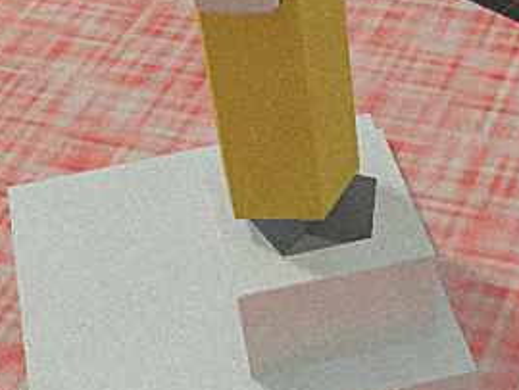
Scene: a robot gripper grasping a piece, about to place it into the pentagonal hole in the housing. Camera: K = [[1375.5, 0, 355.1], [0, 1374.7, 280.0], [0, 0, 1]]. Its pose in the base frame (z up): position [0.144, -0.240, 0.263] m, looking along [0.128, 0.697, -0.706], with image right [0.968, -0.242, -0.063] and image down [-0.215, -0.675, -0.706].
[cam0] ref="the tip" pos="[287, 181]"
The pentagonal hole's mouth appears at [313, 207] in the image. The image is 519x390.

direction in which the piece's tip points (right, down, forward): [0.08, 0.75, 0.66]
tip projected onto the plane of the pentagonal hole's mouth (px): [289, 194]
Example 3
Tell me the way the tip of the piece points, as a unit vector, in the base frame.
[0.00, -0.06, -1.00]
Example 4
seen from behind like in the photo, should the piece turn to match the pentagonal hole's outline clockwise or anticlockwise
anticlockwise
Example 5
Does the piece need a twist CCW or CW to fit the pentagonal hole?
It needs a 20° twist CCW.
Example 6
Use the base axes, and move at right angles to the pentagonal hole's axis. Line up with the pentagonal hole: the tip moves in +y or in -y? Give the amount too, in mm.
-y, 7 mm
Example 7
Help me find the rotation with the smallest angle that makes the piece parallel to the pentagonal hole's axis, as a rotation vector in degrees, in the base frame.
[4, 0, 0]
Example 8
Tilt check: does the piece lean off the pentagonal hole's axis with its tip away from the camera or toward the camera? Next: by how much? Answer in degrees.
toward, 4 degrees
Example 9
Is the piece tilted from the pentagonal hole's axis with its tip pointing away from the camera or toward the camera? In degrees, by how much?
toward, 4 degrees
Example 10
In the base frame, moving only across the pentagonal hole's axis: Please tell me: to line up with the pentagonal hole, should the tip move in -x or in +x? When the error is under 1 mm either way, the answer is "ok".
+x
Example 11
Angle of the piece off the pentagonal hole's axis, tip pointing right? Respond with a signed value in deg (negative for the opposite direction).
0
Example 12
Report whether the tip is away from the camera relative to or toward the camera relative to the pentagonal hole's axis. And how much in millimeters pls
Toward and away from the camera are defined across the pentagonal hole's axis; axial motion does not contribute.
away, 6 mm
